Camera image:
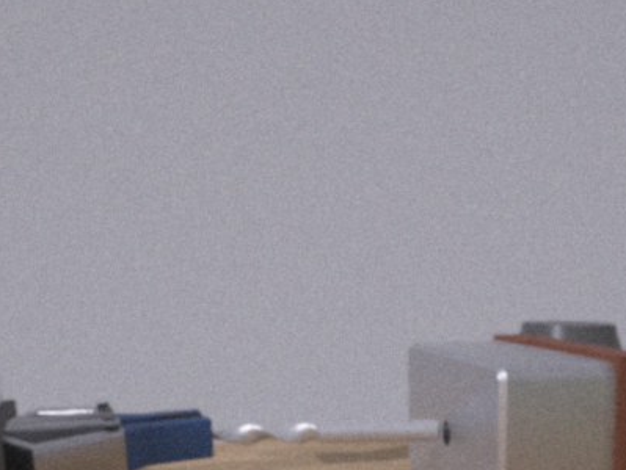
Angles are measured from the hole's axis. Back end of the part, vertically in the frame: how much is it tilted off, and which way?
3°, up
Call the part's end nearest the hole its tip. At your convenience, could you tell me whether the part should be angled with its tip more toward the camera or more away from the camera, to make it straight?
Away
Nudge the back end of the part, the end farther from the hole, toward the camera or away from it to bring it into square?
Toward the camera
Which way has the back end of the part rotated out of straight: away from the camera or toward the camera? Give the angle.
Away from the camera, 10°
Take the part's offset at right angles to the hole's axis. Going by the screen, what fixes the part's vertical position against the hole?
Bring it lower
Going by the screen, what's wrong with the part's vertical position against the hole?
It's high
